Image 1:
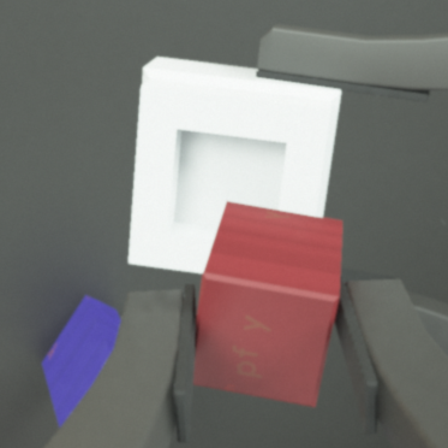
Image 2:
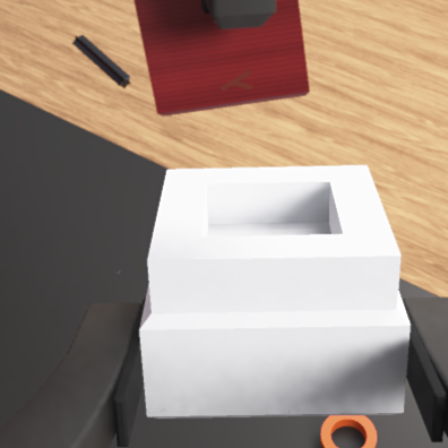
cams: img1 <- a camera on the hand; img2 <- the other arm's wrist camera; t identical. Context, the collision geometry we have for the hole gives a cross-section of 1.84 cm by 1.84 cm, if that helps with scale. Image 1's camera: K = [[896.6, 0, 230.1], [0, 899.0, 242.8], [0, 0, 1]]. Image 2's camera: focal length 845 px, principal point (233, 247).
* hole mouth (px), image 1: (225, 189)
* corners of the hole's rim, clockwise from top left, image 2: (206, 183), (330, 181), (343, 234), (200, 237)
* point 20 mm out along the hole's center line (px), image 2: (269, 64)
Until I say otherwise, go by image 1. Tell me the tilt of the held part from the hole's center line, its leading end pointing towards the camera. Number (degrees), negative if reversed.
8
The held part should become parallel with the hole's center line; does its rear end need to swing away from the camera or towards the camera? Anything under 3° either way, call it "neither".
towards
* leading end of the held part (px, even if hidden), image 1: (275, 260)
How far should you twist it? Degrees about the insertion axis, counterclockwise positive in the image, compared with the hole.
+2
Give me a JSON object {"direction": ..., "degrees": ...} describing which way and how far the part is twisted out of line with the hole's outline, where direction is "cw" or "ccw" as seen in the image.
{"direction": "cw", "degrees": 2}
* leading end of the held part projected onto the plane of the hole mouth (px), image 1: (281, 219)
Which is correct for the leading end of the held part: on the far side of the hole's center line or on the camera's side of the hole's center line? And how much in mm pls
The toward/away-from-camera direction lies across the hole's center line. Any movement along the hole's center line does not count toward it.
far side, 2.7 mm
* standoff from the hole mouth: 19.8 mm
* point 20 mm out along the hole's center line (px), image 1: (211, 225)
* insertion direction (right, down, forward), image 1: [0.10, -0.32, 0.94]
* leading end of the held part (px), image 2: (237, 87)
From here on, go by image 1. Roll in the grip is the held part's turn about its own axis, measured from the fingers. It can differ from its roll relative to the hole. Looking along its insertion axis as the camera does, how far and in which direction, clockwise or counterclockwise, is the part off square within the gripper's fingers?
It's 10° clockwise off square in the fingers.
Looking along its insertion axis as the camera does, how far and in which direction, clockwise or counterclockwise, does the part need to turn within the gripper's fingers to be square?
It needs to turn 10° counterclockwise in the fingers.
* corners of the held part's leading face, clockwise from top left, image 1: (230, 203), (338, 221), (319, 314), (216, 296)
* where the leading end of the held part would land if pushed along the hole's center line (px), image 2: (240, 238)
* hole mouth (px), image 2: (269, 207)
